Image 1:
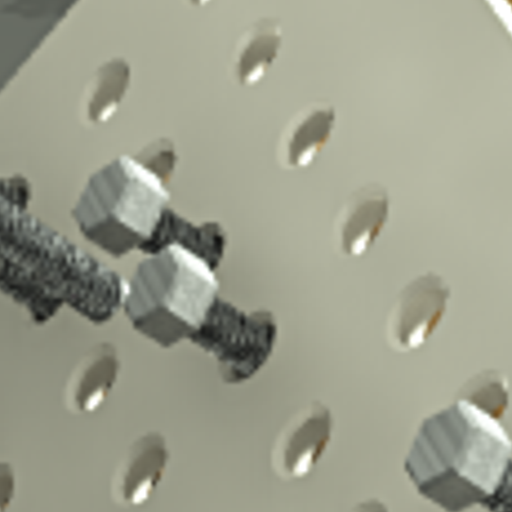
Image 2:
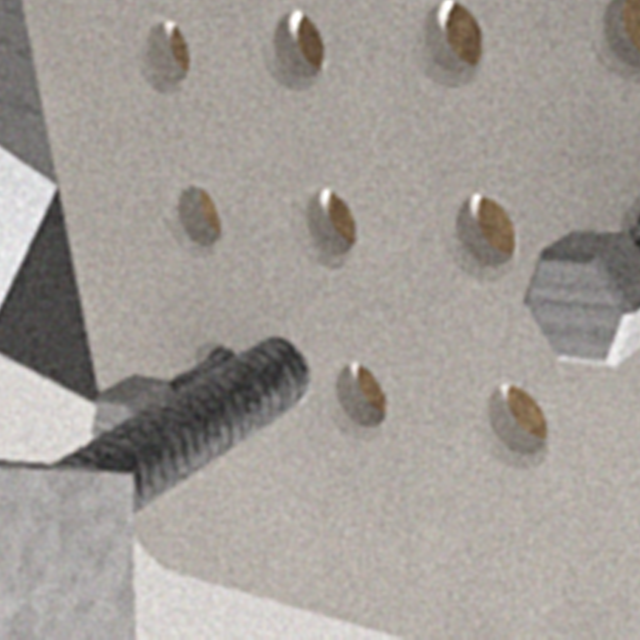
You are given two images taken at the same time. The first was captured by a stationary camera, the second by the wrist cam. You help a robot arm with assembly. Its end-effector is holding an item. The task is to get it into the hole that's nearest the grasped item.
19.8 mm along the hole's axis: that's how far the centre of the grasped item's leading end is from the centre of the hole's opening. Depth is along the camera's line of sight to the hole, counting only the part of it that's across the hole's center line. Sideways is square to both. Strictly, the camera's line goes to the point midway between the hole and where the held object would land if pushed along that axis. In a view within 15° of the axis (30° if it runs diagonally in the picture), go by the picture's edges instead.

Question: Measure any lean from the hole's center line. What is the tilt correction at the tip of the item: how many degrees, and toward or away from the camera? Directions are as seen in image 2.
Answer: 3° toward the camera
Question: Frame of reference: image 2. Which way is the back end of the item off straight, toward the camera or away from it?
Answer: Toward the camera, by 3°.
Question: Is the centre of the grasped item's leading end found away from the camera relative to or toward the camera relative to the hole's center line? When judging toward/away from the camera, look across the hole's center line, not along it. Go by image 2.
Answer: toward
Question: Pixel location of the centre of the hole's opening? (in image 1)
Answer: (301, 440)
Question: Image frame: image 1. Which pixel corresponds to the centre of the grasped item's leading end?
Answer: (110, 301)
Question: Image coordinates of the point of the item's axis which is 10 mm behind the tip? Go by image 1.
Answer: (8, 232)
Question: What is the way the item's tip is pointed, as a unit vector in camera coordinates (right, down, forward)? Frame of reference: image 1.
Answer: [0.74, 0.44, 0.51]
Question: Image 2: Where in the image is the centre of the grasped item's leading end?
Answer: (284, 369)
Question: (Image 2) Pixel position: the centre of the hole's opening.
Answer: (479, 235)
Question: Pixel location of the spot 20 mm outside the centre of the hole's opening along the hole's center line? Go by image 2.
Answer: (262, 357)
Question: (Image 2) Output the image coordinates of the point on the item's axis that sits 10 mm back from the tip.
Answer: (145, 456)
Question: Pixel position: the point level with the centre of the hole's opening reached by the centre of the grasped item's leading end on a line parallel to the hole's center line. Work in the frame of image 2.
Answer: (497, 245)
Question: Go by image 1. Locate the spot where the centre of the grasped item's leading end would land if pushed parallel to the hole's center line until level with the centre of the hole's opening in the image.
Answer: (301, 425)
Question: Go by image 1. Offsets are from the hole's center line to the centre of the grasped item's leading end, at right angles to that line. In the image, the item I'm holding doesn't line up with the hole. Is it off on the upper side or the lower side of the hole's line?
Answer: upper
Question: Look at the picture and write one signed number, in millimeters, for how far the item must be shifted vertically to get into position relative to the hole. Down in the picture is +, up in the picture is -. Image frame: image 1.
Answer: +1.0 mm
